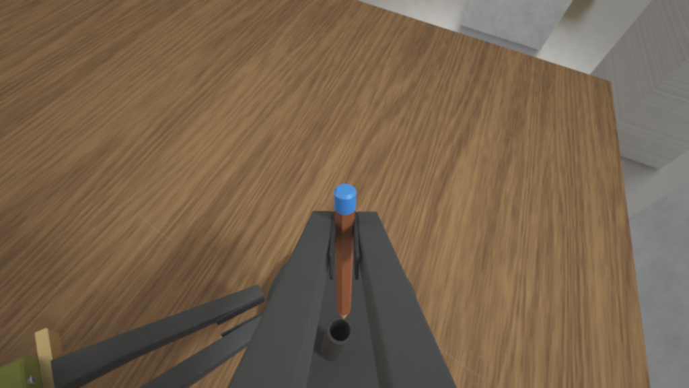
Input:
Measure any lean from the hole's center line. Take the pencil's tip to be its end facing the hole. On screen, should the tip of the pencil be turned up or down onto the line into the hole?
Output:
up

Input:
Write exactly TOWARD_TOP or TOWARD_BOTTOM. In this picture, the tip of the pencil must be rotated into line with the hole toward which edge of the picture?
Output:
TOWARD_TOP

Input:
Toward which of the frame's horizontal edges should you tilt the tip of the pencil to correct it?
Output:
Toward the top edge

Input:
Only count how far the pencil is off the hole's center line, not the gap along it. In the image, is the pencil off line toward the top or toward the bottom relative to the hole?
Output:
Toward the top

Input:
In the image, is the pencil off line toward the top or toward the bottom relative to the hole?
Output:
Toward the top

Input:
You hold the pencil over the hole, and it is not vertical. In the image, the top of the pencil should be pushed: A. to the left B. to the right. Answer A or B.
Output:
B
